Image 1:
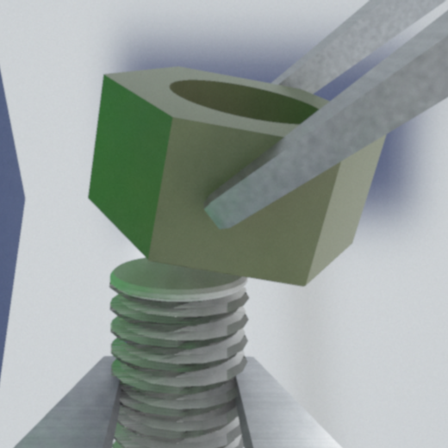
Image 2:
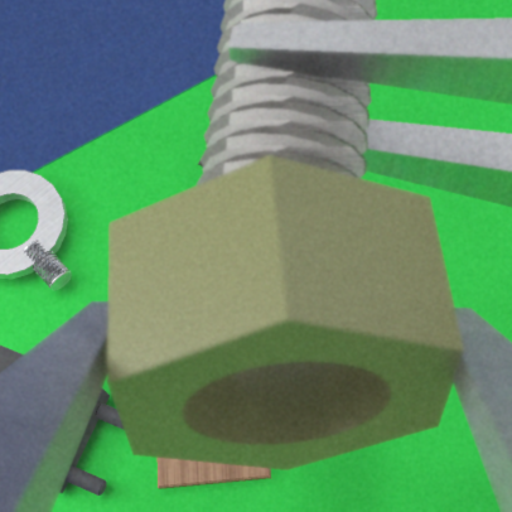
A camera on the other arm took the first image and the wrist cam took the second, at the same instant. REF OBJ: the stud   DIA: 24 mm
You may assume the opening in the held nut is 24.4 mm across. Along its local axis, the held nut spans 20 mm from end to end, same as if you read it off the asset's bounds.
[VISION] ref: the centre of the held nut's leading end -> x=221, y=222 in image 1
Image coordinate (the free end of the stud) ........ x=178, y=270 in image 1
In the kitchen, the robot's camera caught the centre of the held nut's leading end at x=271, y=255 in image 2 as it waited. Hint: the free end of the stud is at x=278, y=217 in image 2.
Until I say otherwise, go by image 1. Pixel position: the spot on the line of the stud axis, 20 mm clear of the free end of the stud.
x=179, y=150

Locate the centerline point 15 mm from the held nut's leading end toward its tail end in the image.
x=240, y=134

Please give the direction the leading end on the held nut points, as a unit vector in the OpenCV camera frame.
[-0.18, 0.90, 0.41]

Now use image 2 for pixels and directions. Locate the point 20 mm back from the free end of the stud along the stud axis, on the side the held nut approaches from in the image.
x=263, y=359

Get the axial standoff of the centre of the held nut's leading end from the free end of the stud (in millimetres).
8.2 mm

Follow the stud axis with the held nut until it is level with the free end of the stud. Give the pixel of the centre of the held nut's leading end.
x=278, y=197

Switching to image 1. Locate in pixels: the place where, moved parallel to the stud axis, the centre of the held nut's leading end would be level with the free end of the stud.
x=220, y=270

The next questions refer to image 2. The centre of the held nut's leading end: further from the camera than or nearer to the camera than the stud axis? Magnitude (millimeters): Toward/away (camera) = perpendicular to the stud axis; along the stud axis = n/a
Nearer, 7.0 mm

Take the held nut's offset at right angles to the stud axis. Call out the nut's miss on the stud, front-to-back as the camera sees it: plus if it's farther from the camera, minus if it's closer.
-7.0 mm

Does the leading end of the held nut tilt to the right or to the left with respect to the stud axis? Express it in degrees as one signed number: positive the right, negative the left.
-10.5

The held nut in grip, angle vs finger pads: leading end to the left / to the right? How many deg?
Left, 6.3°

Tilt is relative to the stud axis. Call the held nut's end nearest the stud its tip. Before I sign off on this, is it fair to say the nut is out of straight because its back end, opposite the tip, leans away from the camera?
No

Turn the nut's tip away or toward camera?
toward

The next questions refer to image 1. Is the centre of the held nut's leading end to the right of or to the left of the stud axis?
Right

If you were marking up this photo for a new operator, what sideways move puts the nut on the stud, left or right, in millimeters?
Left, 7.0 mm
